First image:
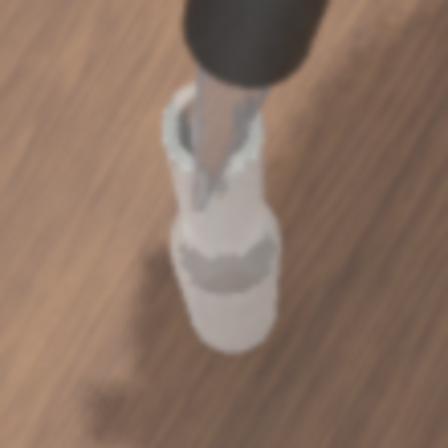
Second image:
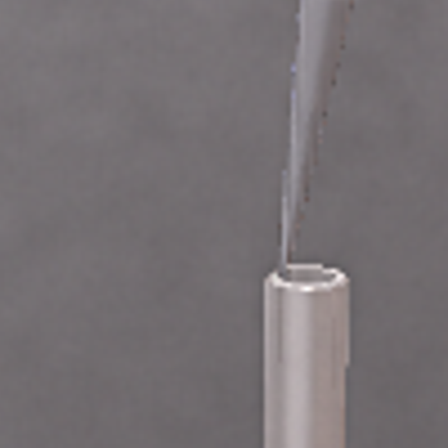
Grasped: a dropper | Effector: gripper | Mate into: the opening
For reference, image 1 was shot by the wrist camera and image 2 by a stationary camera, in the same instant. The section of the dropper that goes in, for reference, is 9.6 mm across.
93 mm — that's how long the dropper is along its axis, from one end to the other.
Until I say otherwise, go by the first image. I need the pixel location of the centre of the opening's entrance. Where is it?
(212, 126)
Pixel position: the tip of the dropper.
(198, 206)
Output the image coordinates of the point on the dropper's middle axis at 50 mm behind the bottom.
(243, 44)
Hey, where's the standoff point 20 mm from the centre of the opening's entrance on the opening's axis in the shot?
(207, 78)
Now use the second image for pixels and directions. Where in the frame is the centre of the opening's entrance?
(307, 276)
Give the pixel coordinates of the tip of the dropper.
(281, 277)
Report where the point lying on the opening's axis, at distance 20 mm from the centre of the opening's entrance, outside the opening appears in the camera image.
(307, 169)
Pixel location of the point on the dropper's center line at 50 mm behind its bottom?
(325, 3)
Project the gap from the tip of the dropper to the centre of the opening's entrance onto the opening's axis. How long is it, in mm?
3.0 mm
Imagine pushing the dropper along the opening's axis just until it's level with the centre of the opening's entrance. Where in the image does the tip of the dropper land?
(281, 294)
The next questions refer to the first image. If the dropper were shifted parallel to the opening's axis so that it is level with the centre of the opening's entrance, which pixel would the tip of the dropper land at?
(199, 211)
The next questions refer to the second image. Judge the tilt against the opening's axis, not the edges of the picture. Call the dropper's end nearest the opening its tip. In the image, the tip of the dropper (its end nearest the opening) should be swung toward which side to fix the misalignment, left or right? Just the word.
right
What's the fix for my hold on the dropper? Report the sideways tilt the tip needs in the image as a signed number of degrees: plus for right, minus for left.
9°
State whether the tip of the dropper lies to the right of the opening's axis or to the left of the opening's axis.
Left
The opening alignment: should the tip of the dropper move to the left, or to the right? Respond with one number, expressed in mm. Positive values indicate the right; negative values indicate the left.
4.5
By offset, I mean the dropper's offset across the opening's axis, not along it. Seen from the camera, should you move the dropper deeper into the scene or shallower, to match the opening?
Deeper
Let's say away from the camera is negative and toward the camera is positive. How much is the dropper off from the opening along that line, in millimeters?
+11.5 mm
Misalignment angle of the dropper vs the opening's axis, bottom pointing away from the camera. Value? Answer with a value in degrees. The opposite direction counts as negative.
-3
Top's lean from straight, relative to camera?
3° away from the camera.
